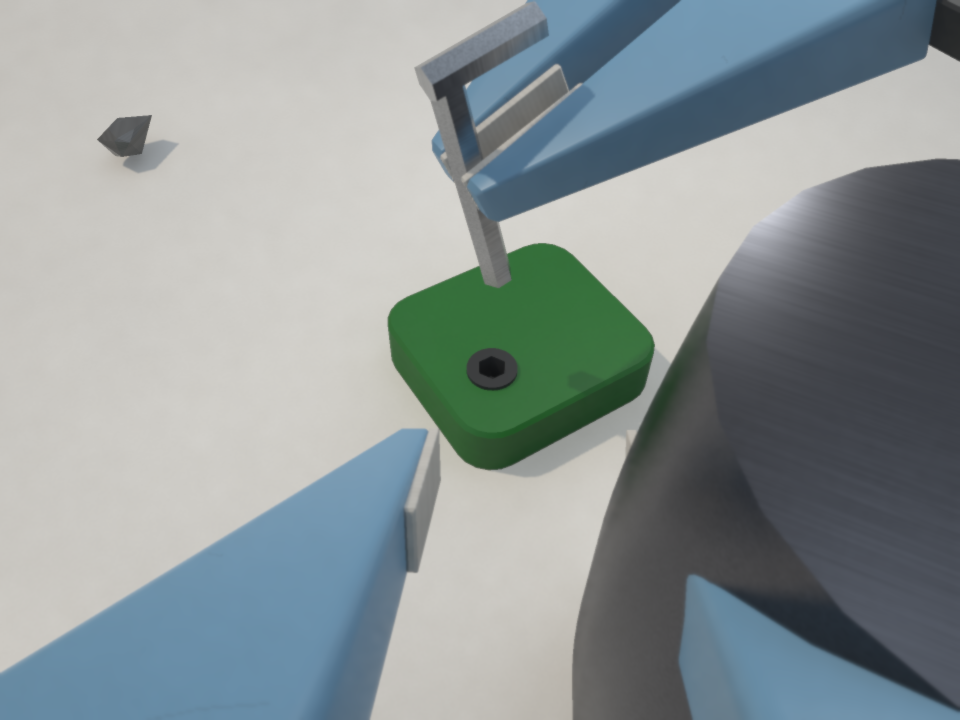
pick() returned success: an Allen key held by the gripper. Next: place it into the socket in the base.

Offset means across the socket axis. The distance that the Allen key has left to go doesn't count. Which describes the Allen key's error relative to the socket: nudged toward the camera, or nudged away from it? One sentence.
It's nudged away from the camera.
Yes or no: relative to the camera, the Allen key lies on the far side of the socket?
Yes
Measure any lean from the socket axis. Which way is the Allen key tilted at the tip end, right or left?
Right
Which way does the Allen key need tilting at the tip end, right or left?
Left
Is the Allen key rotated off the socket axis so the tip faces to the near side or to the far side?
far side
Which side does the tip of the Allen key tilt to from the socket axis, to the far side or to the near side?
far side
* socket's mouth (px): [492, 367]
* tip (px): [497, 277]
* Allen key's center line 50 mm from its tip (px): [447, 91]
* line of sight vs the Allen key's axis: 39 deg
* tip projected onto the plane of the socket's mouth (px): [495, 365]
